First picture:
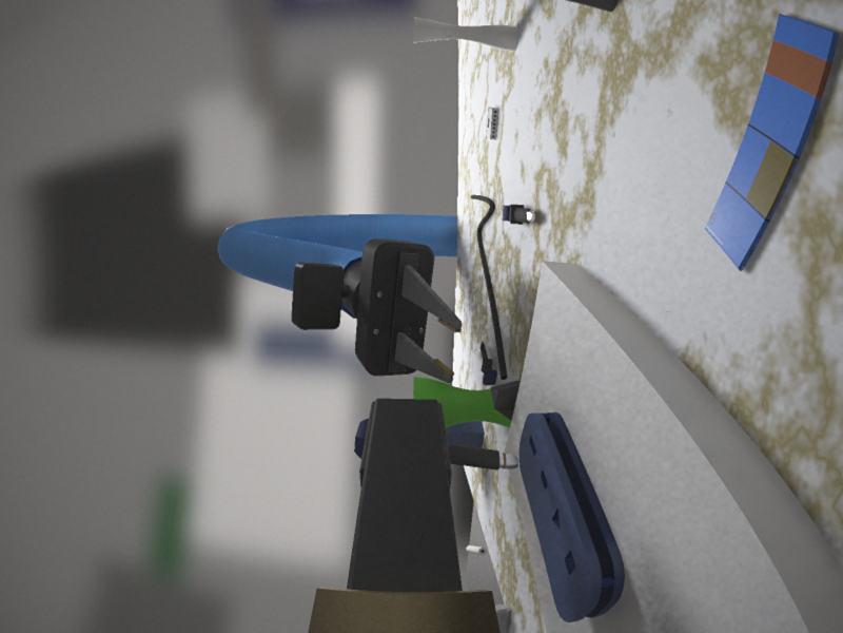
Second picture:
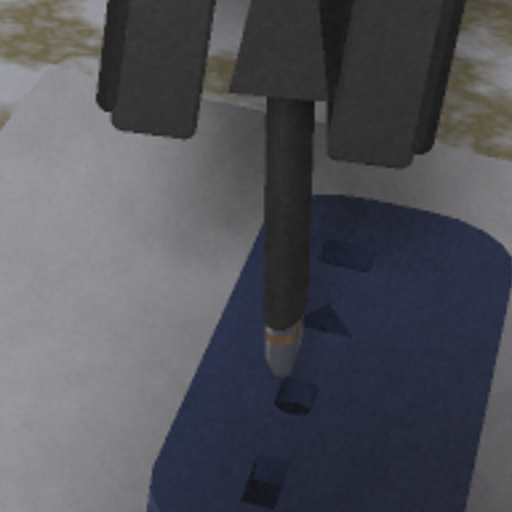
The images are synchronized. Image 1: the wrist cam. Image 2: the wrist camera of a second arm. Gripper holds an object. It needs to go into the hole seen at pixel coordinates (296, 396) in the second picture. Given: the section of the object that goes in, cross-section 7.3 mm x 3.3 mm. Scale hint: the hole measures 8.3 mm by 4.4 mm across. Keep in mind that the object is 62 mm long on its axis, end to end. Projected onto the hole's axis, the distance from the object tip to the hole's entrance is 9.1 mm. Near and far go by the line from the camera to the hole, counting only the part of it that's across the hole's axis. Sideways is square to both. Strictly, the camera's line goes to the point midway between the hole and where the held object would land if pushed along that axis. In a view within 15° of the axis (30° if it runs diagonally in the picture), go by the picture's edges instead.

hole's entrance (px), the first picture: (543, 479)
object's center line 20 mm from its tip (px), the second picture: (287, 209)
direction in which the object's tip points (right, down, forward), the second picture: [0.07, 0.79, 0.61]
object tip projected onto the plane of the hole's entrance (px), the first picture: (539, 461)
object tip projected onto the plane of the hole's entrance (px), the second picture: (270, 431)
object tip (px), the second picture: (283, 363)
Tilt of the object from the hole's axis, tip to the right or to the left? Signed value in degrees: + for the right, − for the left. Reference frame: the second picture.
7
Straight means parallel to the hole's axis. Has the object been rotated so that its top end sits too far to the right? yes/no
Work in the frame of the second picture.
no
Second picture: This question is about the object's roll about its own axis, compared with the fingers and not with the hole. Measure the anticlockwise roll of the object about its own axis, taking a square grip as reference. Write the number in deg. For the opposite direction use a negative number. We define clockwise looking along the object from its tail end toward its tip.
-8
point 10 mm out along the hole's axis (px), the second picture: (310, 322)
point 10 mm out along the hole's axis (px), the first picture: (519, 481)
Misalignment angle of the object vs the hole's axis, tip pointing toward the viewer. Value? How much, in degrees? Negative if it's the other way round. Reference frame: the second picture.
-6
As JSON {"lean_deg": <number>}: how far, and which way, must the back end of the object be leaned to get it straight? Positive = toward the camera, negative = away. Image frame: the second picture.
{"lean_deg": -6}
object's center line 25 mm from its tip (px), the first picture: (454, 454)
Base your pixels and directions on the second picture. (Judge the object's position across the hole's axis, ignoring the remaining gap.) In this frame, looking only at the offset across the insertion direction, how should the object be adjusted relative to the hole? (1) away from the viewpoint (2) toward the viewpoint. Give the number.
1
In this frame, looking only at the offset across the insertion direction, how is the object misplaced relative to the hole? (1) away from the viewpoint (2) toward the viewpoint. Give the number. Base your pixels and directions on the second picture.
2
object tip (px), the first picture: (517, 462)
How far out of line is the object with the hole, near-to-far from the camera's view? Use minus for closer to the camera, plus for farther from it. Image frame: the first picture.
+4.5 mm
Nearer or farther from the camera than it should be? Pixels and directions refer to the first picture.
farther
